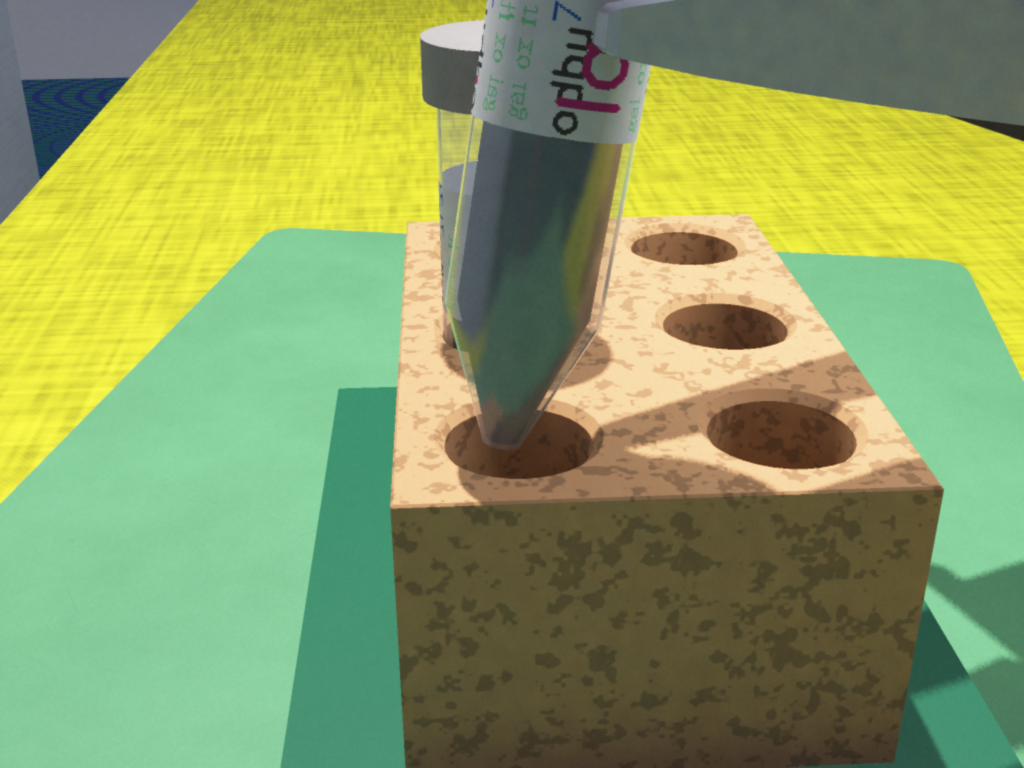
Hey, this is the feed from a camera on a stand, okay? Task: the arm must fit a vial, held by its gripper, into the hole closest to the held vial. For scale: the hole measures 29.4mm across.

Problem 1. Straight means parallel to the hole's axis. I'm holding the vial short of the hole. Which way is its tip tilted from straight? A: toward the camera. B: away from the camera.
A
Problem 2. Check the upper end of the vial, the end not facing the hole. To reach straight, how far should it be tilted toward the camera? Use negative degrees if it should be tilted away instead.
7°
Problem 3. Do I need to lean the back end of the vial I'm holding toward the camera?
Yes.
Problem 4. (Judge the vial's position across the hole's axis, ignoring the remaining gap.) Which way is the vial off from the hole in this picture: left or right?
left
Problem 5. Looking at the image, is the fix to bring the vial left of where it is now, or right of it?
The fix is to bring it right.
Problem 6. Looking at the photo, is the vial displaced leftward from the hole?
Yes
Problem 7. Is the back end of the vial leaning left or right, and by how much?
Right, 9°
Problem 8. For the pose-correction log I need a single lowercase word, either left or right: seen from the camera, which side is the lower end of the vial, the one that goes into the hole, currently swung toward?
left
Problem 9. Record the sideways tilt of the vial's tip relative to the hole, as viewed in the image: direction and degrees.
Left, 9°
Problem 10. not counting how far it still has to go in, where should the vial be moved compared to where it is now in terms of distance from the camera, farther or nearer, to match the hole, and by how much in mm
farther, 8 mm
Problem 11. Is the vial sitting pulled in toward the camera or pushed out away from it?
Pulled in toward the camera, 8 mm.
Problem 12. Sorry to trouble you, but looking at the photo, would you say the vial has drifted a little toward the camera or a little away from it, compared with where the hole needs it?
toward
